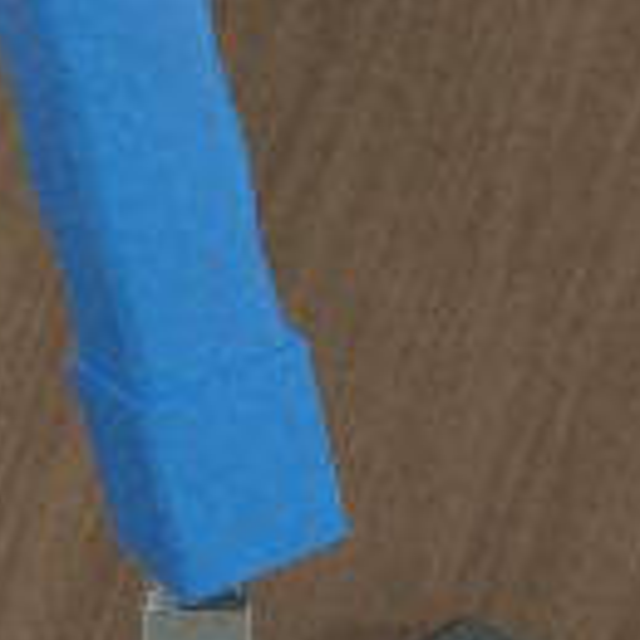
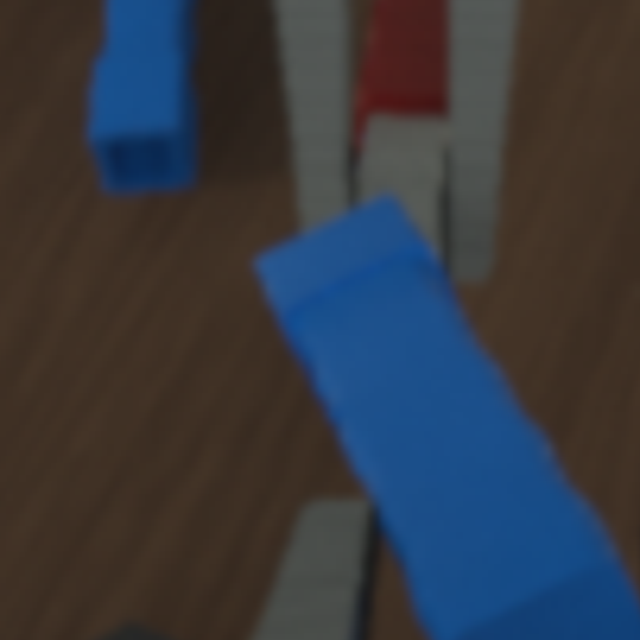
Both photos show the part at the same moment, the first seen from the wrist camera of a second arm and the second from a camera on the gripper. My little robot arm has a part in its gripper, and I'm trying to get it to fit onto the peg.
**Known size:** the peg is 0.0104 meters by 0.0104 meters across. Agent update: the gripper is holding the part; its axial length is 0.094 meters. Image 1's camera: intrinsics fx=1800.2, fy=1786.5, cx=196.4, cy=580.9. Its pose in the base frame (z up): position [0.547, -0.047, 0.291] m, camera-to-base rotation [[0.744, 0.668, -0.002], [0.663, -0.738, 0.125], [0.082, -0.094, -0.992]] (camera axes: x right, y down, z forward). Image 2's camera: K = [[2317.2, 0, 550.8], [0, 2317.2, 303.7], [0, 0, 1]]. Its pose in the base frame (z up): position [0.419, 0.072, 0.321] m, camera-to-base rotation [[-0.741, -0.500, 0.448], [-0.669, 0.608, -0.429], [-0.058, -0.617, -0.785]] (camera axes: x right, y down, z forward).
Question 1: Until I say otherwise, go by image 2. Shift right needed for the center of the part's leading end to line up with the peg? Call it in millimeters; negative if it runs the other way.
4
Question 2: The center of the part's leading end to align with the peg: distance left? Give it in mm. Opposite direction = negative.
-4
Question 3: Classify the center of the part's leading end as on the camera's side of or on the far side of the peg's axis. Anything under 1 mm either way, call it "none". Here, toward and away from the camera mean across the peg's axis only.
Camera's side
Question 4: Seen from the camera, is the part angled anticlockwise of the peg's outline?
Yes
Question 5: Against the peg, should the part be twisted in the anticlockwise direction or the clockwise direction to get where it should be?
clockwise
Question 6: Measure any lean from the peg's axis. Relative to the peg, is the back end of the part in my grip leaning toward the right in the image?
Yes
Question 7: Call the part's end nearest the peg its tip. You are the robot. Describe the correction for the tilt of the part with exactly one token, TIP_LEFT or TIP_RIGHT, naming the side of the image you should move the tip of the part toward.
TIP_RIGHT
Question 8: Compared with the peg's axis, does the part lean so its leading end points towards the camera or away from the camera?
Away
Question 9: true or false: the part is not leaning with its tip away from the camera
false
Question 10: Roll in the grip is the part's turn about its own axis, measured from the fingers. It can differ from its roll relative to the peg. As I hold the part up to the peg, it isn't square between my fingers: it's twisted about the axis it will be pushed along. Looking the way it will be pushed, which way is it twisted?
Counterclockwise
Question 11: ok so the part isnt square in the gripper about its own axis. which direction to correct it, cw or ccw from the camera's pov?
cw
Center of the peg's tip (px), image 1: [196, 572]
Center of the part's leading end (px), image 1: [231, 540]
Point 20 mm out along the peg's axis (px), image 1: [196, 367]
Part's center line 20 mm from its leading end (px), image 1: [181, 341]
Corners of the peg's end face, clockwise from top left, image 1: [151, 556], [241, 556], [244, 588], [149, 588]
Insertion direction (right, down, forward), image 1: [0.00, 0.94, 0.35]
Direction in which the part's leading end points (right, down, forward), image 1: [0.23, 0.85, 0.48]
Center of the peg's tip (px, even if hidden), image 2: [388, 310]
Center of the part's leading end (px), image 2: [356, 290]
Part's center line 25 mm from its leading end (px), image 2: [396, 363]
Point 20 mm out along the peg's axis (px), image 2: [377, 395]
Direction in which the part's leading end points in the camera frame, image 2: [-0.23, -0.29, 0.93]
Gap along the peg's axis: 5 mm
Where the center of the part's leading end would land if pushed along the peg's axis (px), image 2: [359, 271]
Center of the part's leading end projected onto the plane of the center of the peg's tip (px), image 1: [230, 589]
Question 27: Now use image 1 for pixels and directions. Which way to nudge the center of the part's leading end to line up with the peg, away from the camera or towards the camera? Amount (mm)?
5 mm away
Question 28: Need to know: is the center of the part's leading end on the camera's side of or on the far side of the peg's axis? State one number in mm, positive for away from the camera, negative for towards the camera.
-5
